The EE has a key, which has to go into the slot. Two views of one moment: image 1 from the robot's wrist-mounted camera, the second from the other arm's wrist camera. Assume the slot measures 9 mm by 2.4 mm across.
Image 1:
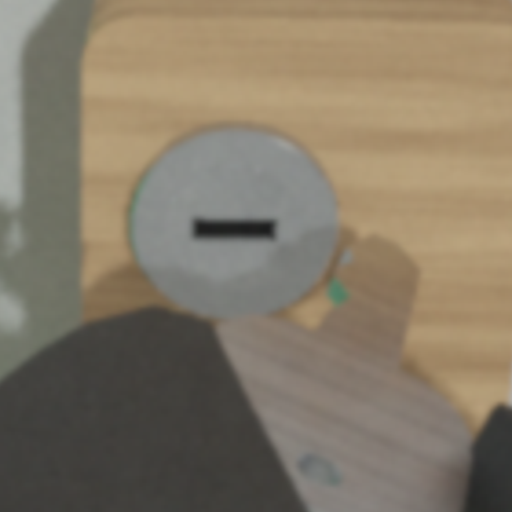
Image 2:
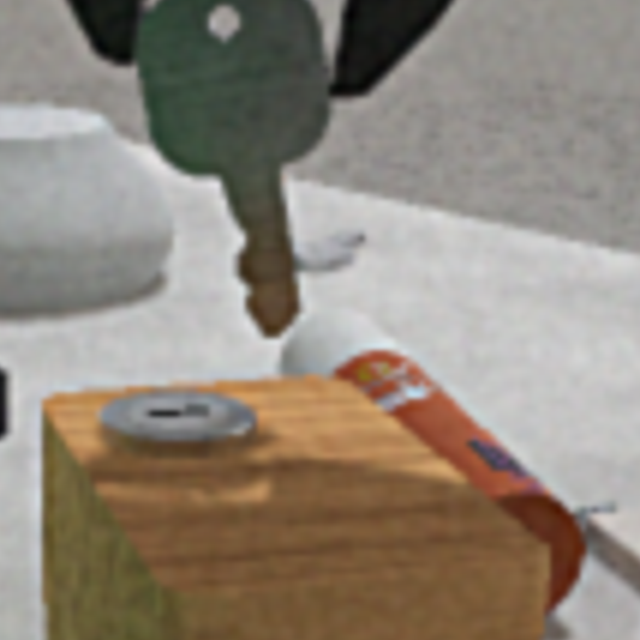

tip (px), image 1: (381, 247)
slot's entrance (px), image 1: (234, 229)
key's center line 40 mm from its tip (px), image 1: (318, 460)
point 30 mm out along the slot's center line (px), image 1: (236, 370)
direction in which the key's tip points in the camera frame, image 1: [0.33, -0.35, 0.88]
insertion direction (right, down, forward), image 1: [0.13, -0.35, 0.93]
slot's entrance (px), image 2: (178, 412)
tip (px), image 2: (274, 334)
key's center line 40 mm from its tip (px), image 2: (229, 47)
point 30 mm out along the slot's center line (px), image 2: (183, 197)
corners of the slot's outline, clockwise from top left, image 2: (145, 412), (206, 407), (211, 413), (149, 417)
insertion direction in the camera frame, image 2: [0.00, 0.91, 0.42]
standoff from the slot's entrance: 10 mm
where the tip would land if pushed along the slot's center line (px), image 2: (271, 399)
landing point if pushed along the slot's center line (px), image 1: (373, 207)
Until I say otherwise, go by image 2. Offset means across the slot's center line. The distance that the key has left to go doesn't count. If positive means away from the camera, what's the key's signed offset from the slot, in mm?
+7 mm
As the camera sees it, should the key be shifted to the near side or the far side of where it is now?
the near side
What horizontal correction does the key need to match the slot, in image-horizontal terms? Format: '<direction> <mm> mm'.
left 13 mm
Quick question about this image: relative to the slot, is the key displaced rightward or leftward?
It's displaced rightward.
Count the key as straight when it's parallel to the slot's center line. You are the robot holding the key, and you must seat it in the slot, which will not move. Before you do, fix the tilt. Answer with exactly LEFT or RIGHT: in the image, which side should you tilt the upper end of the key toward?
RIGHT
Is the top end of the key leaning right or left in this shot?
Left.
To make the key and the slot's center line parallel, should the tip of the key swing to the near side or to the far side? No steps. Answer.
near side
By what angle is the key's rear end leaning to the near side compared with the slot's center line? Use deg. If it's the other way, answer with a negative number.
+4
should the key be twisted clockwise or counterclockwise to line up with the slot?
counterclockwise
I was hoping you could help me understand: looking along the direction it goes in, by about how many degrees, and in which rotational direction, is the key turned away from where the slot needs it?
20° clockwise
